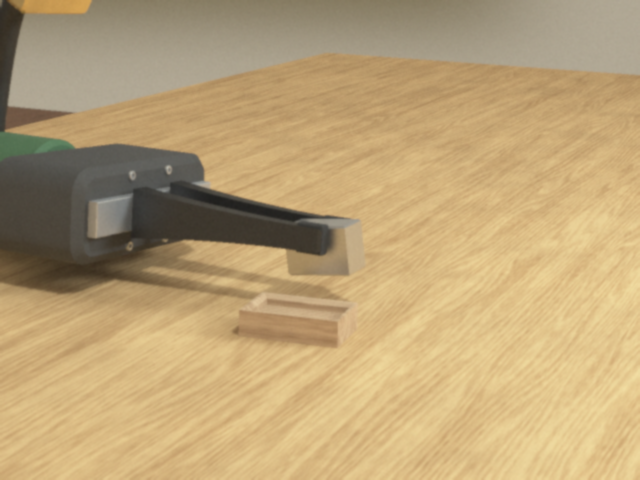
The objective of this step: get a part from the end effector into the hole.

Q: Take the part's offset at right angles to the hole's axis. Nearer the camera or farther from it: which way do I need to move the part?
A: Nearer the camera.
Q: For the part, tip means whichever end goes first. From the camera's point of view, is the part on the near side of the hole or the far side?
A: The far side.
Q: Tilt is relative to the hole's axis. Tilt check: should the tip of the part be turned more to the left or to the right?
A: left
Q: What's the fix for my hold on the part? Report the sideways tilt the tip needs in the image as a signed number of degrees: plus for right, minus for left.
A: -7°
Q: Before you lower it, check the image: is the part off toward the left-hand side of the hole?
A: No
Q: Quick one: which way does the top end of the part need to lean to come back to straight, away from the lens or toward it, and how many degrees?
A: Toward the lens, 2°
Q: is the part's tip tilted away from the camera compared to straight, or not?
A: no
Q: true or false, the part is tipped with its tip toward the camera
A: true
